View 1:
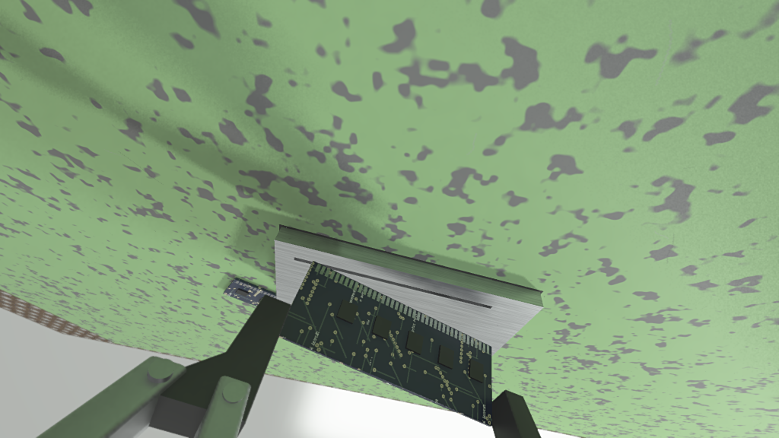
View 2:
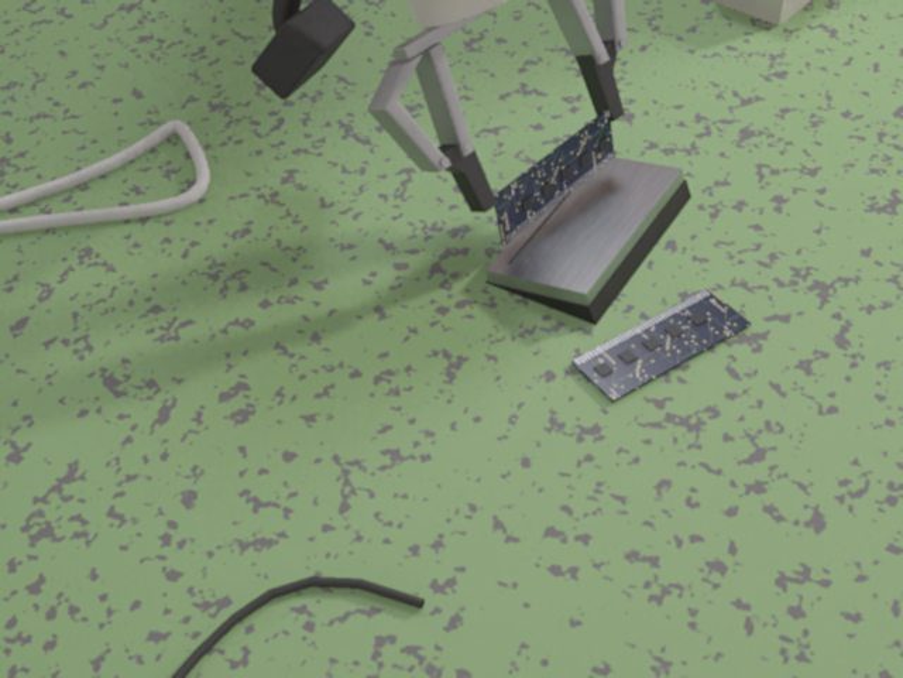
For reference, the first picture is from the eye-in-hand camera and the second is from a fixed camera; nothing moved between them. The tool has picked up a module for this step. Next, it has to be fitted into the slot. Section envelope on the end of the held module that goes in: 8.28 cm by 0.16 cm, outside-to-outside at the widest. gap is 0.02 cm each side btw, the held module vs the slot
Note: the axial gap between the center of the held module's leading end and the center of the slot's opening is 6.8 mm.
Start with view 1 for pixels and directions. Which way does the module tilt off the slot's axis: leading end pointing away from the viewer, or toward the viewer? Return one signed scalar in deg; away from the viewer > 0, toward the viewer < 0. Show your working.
If it were straight, the module would be seen about 58° from end-on
It's seen about 59° from end-on
Its rear end leans 59 - 58 = 1° away from the viewer, so its leading end points toward the viewer
Answer: -1
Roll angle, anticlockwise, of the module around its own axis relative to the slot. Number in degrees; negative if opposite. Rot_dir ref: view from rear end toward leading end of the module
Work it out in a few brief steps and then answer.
Across its leading end, its midline runs from [317, 263] to [486, 345]
Matched to the slot, that would run from [312, 276] to [500, 335]
So it's rolled about 15° clockwise
Answer: -15
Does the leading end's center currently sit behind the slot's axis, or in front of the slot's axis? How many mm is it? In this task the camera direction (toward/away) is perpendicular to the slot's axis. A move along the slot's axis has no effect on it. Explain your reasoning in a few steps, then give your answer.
View 1: leading end at [406, 306], slot at [394, 283]
View 2: leading end at [559, 199], slot at [548, 216]
Let g be the gap along the axis, d the offset away from view 1's camera, and s the offset to the right in view 1
s ≈ 6.2 mm
In view 1 it looks 8.1 mm out along the axis: 0.81 g + 0.58 d - 0.02 s = 8.1
In view 2 it looks 6.8 mm across the axis (right is positive): 0.91 d + 0.41 s = 6.8
Solving: g = 6.8 mm, d = 4.7 mm
Answer: 4.7 mm behind
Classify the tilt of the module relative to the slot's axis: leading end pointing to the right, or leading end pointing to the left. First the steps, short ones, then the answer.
Leading end at [406, 306]
30 mm back along its center line: [391, 383]
If it were straight, that would be at [398, 384]
The difference has a component of 7.0 px to the left
At about 3.0 px/mm, that's 7.0 / 3.0 = 2.3 mm
Its rear end leans asin(2.3 / 30) = 4° that way, so its leading end points to the right
Answer: Right
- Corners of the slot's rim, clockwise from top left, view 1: [298, 258], [488, 305], [486, 307], [297, 261]
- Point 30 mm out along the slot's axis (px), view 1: [383, 355]
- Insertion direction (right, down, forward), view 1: [0.14, -0.68, 0.72]
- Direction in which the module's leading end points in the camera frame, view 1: [0.21, -0.68, 0.70]
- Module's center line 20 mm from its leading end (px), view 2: [555, 168]
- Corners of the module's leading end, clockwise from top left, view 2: [504, 241], [610, 158], [612, 159], [506, 242]
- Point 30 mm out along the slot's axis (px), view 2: [541, 166]
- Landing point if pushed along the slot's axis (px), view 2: [561, 210]
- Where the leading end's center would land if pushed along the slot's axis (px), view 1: [408, 292]
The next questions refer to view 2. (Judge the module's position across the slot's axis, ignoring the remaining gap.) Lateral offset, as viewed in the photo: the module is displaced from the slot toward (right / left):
Right
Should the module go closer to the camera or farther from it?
Closer
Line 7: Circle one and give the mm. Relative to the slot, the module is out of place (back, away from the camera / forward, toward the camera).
Back, away from the camera, 3.8 mm
